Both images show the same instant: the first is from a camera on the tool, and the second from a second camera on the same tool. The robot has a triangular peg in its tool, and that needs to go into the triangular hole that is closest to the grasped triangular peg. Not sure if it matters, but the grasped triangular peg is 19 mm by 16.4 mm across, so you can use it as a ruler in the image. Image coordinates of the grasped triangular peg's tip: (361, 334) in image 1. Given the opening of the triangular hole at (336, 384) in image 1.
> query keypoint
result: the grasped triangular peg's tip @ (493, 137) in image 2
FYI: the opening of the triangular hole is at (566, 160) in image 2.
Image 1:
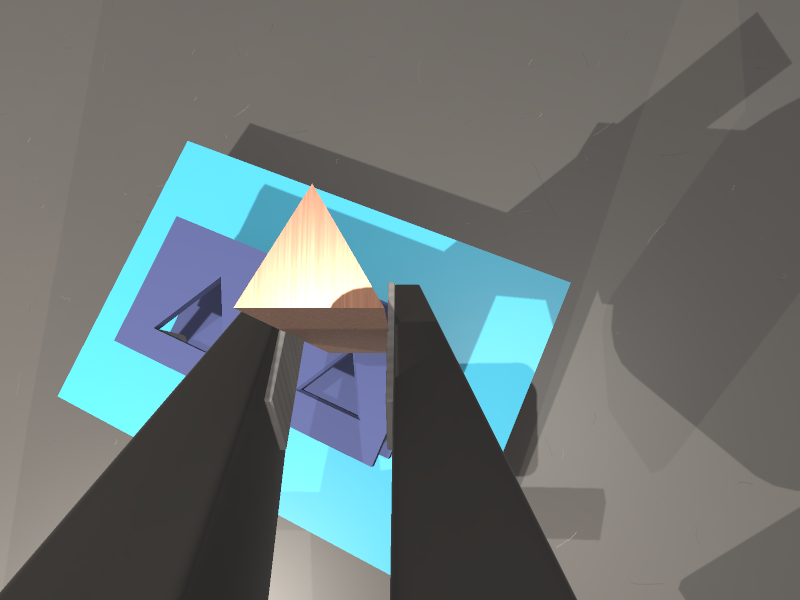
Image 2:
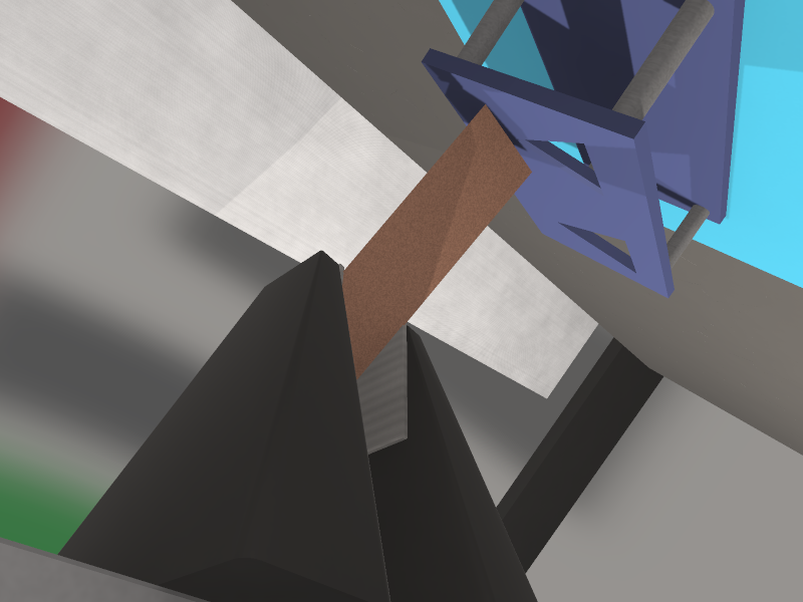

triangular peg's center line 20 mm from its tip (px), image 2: (433, 208)
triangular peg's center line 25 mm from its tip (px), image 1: (354, 324)
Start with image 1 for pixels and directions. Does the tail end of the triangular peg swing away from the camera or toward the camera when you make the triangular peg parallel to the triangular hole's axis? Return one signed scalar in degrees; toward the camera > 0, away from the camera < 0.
-10
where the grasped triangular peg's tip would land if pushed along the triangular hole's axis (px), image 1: (362, 335)
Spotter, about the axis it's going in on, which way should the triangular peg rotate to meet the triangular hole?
Clockwise
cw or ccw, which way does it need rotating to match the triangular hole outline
cw
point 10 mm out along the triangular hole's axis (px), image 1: (326, 383)
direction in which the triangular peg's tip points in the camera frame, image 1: [0.00, 0.16, 0.99]
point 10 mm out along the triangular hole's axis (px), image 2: (537, 203)
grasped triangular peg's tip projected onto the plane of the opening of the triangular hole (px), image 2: (498, 130)
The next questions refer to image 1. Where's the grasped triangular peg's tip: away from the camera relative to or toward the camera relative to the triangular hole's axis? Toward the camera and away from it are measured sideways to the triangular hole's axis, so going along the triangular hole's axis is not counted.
toward
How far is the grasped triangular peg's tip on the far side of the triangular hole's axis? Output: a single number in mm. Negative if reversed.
-2.5
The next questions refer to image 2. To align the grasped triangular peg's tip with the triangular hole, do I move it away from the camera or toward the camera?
toward
